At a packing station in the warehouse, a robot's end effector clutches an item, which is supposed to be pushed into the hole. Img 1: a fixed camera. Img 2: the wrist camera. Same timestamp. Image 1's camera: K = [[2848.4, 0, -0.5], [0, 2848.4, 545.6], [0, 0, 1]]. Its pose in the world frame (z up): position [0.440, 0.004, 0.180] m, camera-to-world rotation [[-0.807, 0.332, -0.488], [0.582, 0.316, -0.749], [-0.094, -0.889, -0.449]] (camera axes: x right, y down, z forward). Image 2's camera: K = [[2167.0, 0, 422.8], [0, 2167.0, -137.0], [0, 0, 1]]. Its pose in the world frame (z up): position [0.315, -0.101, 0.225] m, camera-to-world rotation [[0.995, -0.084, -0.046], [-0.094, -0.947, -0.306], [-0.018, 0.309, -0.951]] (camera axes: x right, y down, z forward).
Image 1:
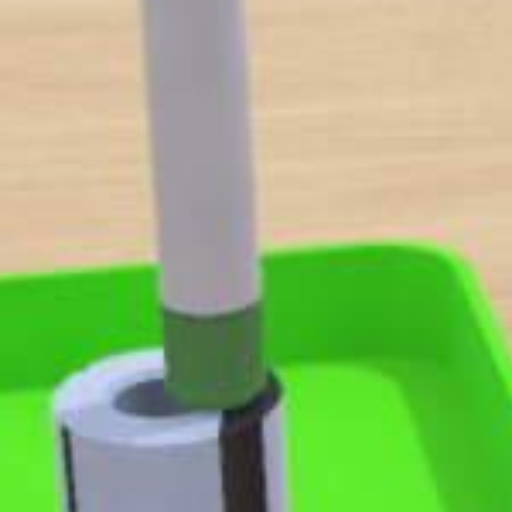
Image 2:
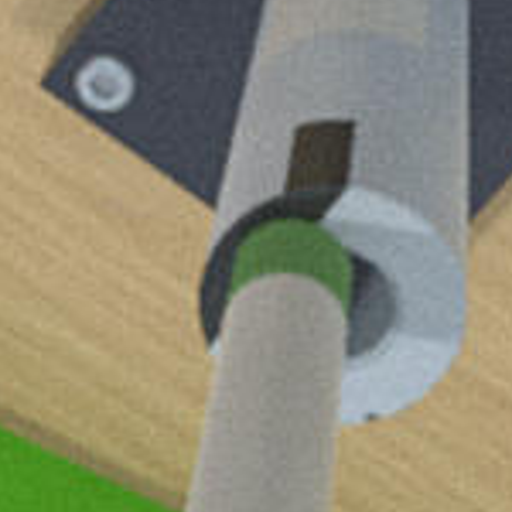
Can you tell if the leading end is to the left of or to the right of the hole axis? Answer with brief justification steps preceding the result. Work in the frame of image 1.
Leading end at (216, 393), hole at (166, 391)
Gap along the axis ≈ 0.2 mm
Pushed straight in, it lands at (217, 396)
Its miss has a component of 50.5 px to the right
Scale that way ≈ 11.13 px/mm
Offset = 50.5 / 11.13 = 4.5 mm
So: Right

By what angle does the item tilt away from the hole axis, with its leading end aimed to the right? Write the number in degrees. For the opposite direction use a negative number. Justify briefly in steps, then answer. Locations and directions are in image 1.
Leading end at (216, 393)
30 mm back along its center line: (196, 73)
If it were straight, that would be at (195, 71)
The difference has a component of 0.8 px to the right
At about 11.82 px/mm, that's 0.8 / 11.82 = 0.1 mm
Its tail end leans asin(0.1 / 30) = 0° that way
So: 0

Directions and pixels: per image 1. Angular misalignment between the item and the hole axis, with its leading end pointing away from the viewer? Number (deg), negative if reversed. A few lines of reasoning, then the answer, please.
Leading end at (216, 393)
30 mm back along its center line: (196, 73)
If it were straight, that would be at (195, 71)
The difference has a component of 2.1 px toward the viewer
At about 3.61 px/mm, that's 2.1 / 3.61 = 0.6 mm
Its tail end leans asin(0.6 / 30) = 1° that way, so its leading end points away from the viewer
So: 1

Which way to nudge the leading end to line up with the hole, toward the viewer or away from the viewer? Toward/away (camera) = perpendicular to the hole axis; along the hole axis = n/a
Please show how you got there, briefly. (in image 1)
Image 1: leading end at (216, 393), hole at (166, 391)
Image 2: leading end at (293, 266), hole at (332, 310)
Let g be the gap along the axis, d the offset away from image 1's camera, and s the offset to the right in image 1
s ≈ 4.5 mm
In image 1 it looks -0.5 mm out along the axis: 0.91 g + 0.4 d = -0.5
In image 2 it looks -3.0 mm out along the axis: 0.5 g + 0.78 d - 0.38 s = -3.0
Solving: g = 0.2 mm, d = -1.8 mm
So: Away
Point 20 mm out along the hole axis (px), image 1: (150, 182)
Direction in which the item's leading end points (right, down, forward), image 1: [0.09, 0.88, 0.47]
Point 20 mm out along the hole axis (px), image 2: (315, 457)
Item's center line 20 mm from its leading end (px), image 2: (274, 404)
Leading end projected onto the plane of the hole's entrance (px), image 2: (294, 264)

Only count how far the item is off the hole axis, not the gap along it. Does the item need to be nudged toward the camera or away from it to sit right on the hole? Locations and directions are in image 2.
Away from it

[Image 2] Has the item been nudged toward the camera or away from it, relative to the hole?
Toward it
